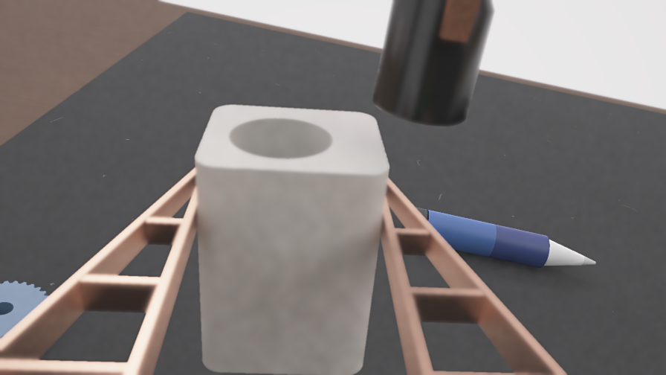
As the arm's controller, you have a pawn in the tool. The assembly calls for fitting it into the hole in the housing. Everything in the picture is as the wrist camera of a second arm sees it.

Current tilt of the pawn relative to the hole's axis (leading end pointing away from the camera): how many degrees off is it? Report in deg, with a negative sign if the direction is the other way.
-2.8

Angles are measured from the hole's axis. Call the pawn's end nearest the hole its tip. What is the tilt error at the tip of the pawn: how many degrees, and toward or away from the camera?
2.8° toward the camera

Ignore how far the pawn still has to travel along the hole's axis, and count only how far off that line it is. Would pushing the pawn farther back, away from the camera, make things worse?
No

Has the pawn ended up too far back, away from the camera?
No
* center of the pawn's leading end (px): [418, 109]
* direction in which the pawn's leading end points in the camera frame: [-0.16, 0.89, 0.42]
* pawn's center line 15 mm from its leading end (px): [434, 41]
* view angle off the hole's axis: 67.0°

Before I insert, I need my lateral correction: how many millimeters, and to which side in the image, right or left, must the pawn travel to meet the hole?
30 mm, left

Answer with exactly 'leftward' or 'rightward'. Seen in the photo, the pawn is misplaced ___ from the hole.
rightward

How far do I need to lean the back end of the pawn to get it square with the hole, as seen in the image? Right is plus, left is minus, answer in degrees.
-4.8°
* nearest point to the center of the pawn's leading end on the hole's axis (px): [282, 94]
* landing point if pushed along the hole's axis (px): [411, 152]
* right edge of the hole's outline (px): [332, 141]
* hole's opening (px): [281, 137]
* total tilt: 5.5°
